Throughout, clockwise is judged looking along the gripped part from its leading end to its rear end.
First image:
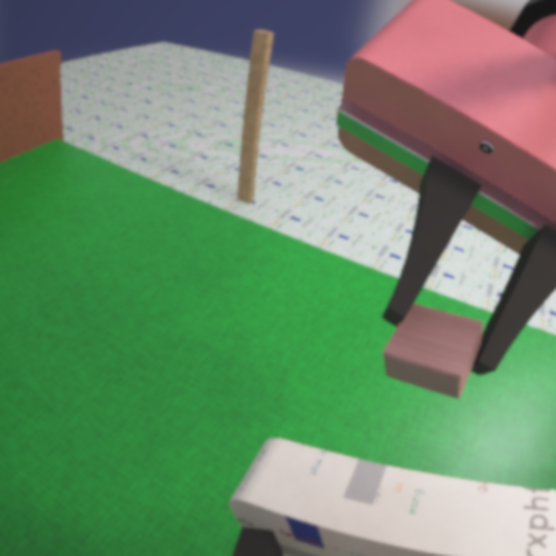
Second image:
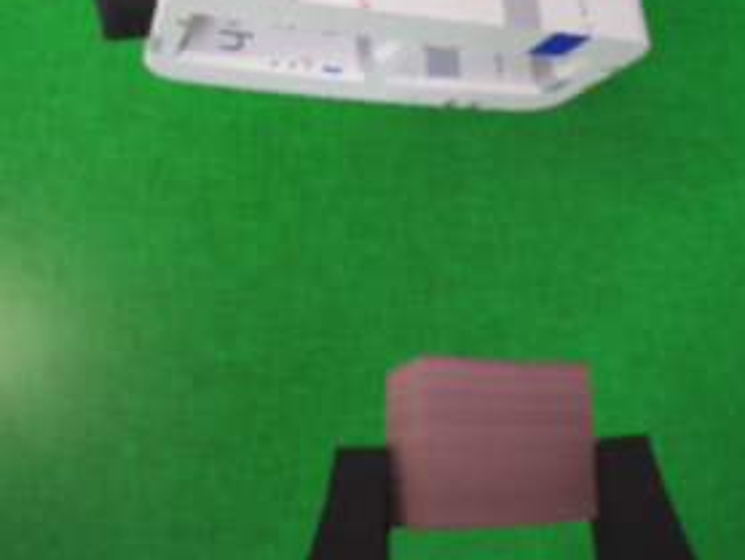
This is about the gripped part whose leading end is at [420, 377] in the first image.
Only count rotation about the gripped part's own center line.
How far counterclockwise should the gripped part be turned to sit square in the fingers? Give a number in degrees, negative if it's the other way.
-25.1
